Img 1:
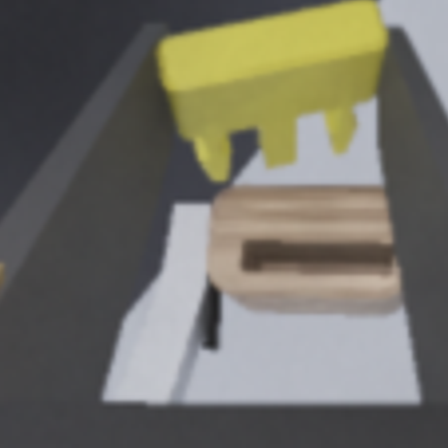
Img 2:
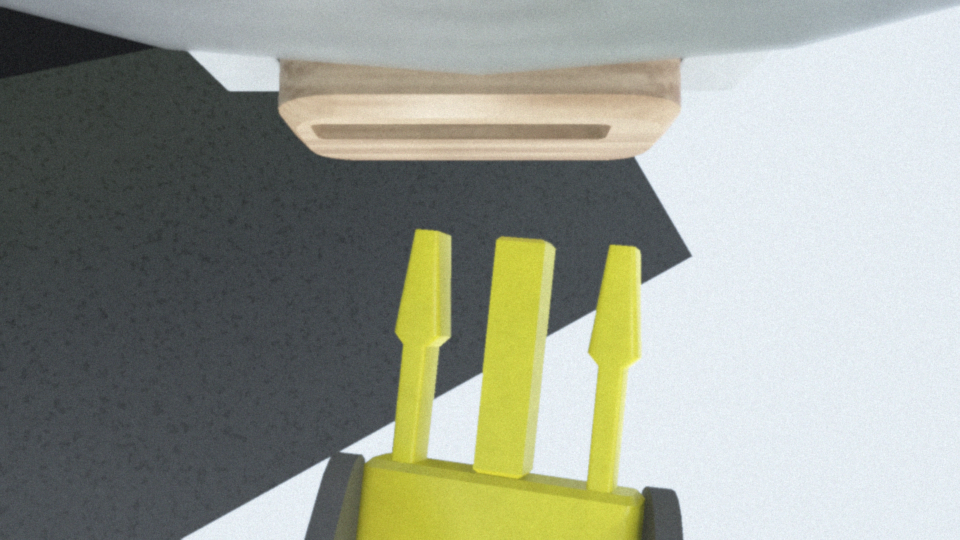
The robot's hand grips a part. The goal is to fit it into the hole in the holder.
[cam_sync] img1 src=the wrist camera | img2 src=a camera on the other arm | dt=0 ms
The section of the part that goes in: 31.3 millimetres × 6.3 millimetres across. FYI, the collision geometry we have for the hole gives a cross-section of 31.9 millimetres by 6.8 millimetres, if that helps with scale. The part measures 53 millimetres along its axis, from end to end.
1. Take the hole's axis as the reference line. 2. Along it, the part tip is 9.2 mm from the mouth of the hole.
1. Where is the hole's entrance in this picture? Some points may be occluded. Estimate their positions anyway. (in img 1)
(317, 257)

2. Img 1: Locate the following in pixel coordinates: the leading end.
(278, 153)

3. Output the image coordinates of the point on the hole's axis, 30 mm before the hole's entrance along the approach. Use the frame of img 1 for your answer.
(303, 228)

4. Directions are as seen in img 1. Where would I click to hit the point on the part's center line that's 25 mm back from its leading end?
(275, 108)

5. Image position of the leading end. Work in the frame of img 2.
(526, 240)

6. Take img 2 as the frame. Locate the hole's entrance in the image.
(461, 132)

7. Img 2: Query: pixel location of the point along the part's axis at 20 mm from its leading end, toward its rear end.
(510, 397)

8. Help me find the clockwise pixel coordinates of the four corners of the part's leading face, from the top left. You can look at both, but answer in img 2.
(414, 229), (634, 246), (640, 251), (429, 234)

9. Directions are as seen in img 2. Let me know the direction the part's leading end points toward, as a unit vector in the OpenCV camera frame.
[0.10, -0.99, 0.05]

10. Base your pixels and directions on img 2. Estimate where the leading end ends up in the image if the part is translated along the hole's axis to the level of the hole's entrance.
(526, 169)

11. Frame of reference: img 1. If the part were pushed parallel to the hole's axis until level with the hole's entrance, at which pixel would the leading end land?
(283, 165)

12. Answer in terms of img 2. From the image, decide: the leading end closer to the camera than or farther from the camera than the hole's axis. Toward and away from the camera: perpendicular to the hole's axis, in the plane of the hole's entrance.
Farther

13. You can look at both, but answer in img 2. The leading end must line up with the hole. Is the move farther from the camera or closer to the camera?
Closer

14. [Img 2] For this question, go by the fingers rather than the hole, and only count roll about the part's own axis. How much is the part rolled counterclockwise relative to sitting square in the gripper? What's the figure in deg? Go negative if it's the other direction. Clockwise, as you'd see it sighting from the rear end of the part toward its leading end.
+13

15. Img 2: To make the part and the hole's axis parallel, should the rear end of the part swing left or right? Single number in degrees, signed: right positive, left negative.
+6

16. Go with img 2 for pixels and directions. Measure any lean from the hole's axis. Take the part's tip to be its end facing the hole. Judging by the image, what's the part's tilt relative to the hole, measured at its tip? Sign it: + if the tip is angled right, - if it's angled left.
6°

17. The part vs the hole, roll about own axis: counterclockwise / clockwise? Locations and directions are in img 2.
Counterclockwise

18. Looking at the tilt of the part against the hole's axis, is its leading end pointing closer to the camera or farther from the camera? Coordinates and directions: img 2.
Closer

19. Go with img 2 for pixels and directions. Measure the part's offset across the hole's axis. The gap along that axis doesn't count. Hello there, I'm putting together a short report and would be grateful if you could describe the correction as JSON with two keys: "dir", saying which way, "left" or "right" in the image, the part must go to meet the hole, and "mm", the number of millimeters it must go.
{"dir": "left", "mm": 7.6}

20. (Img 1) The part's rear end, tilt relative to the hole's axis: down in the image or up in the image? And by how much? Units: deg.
3° up

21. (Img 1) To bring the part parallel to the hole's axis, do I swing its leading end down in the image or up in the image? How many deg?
3° up
